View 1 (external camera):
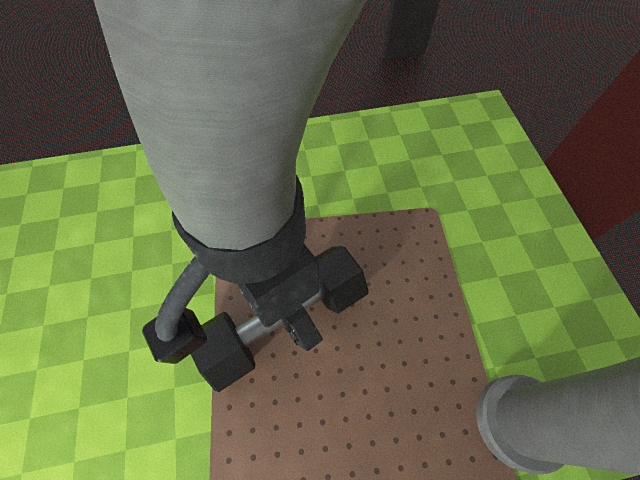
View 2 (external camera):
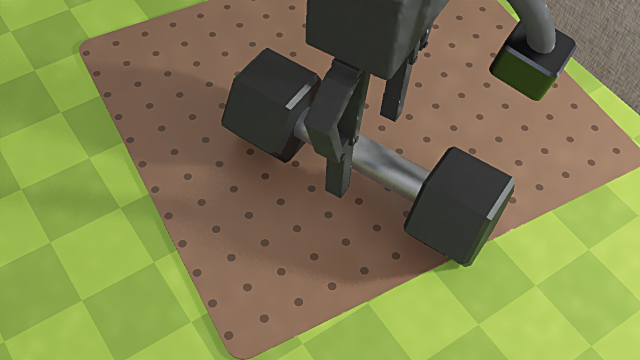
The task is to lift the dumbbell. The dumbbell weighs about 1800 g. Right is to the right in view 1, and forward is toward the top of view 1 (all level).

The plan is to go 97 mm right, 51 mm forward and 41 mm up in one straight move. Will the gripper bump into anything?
No
